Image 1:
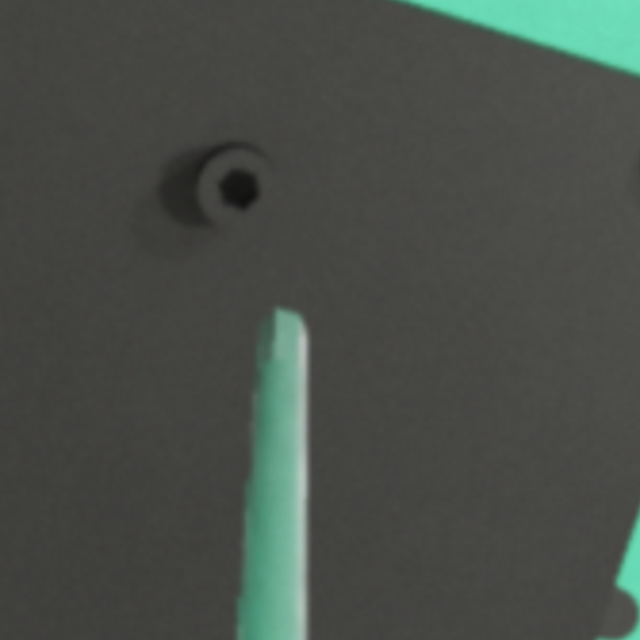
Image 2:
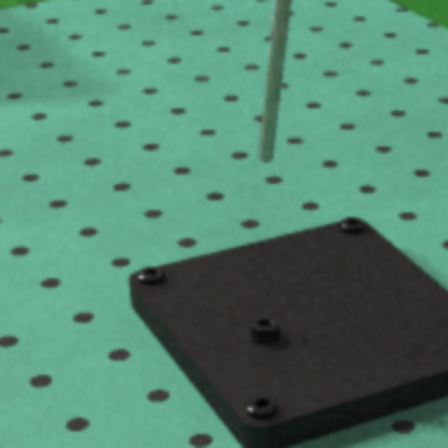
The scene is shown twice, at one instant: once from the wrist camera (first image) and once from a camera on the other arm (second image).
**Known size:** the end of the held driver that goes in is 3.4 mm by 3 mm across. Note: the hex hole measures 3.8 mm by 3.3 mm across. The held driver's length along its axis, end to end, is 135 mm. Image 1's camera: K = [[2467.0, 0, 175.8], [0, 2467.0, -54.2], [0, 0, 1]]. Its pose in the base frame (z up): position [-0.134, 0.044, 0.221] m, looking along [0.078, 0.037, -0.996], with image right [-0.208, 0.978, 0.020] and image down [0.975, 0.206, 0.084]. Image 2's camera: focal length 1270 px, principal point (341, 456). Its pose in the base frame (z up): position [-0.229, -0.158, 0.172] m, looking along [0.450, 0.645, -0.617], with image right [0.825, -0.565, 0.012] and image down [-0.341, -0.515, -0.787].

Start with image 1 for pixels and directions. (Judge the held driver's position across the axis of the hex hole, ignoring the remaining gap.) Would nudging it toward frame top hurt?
No
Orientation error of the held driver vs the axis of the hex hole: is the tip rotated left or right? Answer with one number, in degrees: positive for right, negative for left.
4
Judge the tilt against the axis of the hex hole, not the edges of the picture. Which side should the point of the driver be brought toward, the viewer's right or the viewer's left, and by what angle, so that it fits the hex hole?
The viewer's left, 4°
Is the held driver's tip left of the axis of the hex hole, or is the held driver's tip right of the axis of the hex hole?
right
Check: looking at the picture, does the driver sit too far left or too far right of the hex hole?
Too far right
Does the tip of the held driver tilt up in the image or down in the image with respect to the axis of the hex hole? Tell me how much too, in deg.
6° up
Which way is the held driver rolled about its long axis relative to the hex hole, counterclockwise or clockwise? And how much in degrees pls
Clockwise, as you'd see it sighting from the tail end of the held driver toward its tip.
2° counterclockwise
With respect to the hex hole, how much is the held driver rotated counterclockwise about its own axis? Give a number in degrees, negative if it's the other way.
2
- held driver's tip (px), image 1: (282, 330)
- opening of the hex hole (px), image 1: (238, 189)
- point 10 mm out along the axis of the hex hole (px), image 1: (244, 212)
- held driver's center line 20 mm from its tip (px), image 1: (278, 443)
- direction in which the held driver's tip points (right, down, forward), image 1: [0.06, -0.20, 0.98]
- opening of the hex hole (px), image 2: (265, 322)
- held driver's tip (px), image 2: (264, 159)
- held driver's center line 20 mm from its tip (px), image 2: (275, 70)
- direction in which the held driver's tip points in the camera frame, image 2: [-0.14, 0.80, 0.59]
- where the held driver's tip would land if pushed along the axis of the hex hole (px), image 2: (269, 316)
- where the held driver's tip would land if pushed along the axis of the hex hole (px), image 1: (253, 219)
